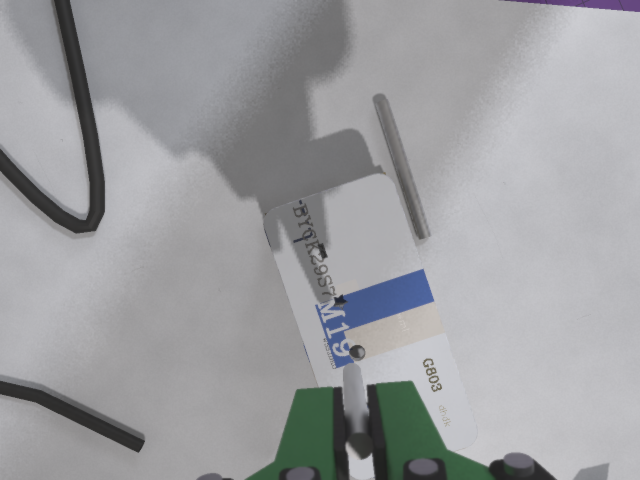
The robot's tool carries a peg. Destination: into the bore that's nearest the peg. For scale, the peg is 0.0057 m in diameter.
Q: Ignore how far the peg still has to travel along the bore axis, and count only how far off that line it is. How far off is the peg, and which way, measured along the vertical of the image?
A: 0.6 mm toward the top
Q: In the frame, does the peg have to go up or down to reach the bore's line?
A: It has to go down in the frame.
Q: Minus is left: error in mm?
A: -2.5 mm
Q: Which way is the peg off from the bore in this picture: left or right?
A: left
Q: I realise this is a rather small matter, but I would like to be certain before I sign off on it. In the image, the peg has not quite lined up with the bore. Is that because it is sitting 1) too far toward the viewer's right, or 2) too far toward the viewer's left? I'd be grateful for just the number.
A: 2
